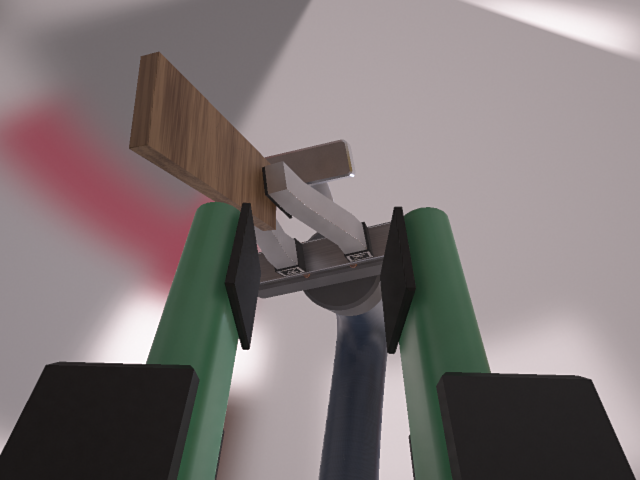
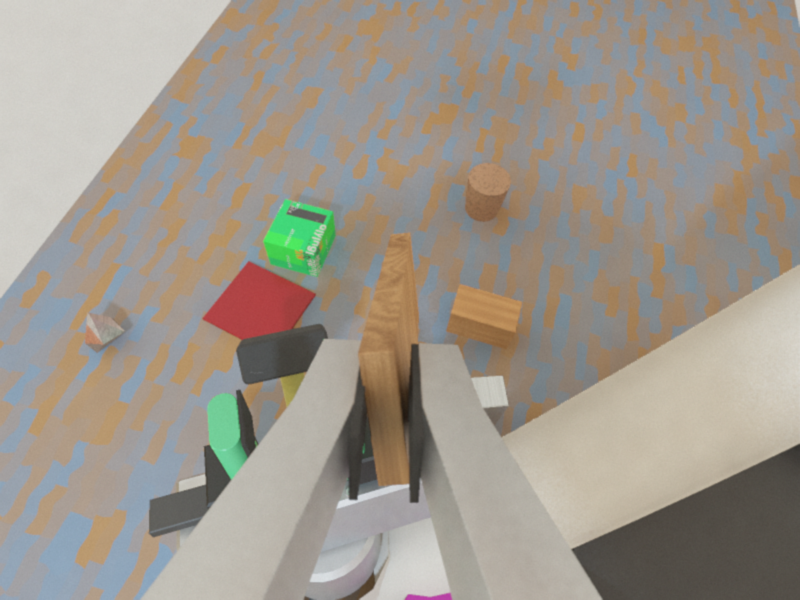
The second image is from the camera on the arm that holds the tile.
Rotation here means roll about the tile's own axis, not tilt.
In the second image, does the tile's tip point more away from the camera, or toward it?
away
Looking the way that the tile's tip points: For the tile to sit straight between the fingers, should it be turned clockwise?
yes
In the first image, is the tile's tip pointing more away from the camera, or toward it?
toward
